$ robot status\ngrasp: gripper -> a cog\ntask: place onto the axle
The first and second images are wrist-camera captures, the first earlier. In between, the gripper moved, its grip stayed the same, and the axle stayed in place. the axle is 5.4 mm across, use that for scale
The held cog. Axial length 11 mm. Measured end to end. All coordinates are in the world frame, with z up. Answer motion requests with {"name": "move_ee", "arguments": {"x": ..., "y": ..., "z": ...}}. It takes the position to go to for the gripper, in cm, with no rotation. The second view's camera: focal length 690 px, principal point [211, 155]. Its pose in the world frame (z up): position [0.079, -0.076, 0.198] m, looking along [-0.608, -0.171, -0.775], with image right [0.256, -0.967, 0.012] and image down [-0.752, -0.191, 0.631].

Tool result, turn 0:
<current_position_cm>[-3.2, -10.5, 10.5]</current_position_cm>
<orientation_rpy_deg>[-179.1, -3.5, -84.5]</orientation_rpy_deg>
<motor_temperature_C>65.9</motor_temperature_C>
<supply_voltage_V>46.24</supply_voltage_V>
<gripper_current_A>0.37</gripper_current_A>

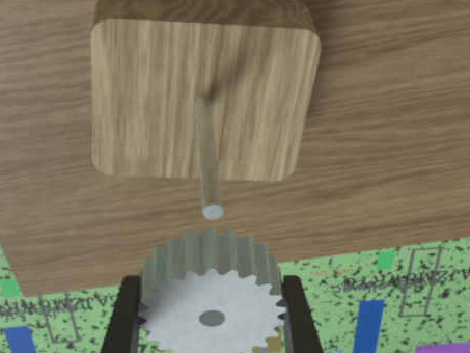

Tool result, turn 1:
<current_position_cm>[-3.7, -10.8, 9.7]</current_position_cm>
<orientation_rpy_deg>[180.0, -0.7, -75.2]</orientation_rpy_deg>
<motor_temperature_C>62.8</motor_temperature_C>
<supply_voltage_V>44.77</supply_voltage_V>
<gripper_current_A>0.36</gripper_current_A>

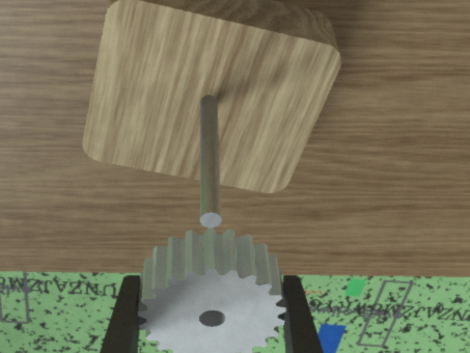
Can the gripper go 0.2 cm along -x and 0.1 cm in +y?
{"name": "move_ee", "arguments": {"x": -3.9, "y": -10.7, "z": 9.7}}
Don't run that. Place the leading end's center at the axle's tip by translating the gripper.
{"name": "move_ee", "arguments": {"x": -3.9, "y": -10.9, "z": 7.6}}
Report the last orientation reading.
[180.0, -0.7, -75.2]
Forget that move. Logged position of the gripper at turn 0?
[-3.2, -10.5, 10.5]
